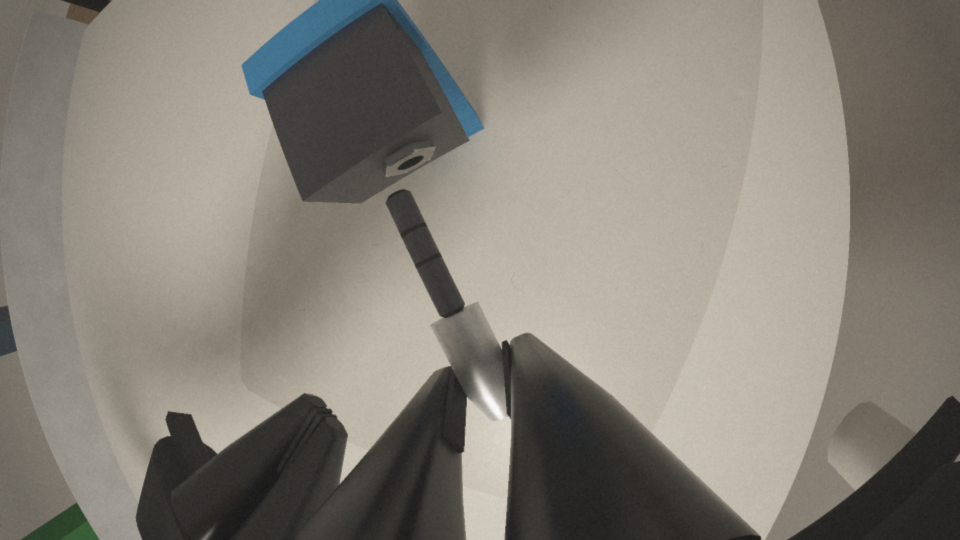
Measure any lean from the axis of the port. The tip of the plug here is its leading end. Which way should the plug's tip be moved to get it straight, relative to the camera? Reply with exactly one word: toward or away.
toward
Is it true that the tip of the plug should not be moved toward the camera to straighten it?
No
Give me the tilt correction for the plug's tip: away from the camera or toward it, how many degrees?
Toward the camera, 3°
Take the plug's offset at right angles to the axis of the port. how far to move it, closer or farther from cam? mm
farther, 3.4 mm
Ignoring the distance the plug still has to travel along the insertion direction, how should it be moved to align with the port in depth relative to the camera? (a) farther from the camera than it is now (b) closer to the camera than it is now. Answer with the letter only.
a
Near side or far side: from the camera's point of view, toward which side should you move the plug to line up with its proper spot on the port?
Far side
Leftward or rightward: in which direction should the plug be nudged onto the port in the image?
Rightward
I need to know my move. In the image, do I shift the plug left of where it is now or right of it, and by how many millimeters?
Right of it, 6.1 mm
